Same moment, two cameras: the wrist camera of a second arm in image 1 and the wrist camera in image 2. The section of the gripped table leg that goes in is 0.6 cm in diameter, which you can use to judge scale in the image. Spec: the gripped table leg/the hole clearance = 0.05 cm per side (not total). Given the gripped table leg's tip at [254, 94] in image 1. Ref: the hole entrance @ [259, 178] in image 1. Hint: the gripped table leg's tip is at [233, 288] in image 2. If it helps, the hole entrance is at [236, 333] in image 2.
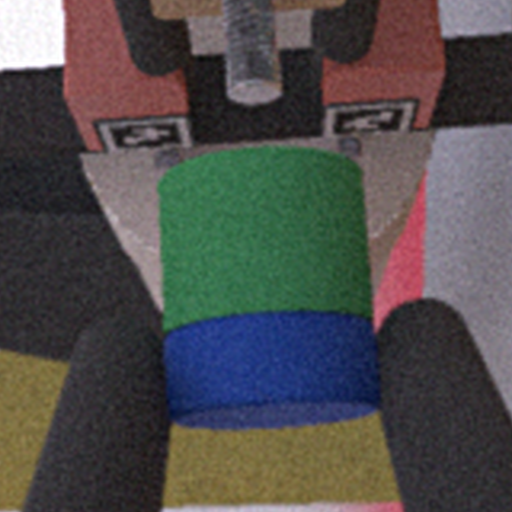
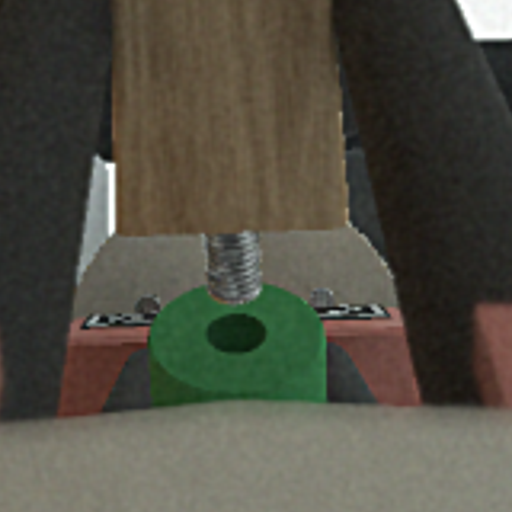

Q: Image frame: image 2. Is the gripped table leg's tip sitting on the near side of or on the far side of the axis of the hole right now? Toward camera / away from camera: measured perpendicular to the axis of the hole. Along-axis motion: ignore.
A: Near side
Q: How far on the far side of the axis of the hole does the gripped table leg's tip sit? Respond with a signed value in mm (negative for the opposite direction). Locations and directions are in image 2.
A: -7.9
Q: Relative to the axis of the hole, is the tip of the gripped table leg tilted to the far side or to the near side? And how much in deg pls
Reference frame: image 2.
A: 0.3° to the far side
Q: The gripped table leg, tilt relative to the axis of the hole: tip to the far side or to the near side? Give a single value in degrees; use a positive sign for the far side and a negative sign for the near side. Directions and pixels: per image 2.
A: 0.3
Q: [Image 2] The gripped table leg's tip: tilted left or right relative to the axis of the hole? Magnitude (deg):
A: 0.0°
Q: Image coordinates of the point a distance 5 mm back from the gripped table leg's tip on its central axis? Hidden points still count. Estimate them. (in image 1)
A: [252, 51]
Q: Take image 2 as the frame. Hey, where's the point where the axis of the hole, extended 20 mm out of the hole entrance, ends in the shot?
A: [230, 181]
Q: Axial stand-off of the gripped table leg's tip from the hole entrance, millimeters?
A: 11.9 mm
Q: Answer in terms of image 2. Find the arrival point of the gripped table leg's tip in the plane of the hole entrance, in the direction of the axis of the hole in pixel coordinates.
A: [237, 380]
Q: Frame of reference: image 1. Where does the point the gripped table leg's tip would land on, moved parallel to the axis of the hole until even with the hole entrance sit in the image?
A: [261, 200]
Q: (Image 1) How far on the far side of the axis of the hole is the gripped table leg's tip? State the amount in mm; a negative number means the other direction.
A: 7.9
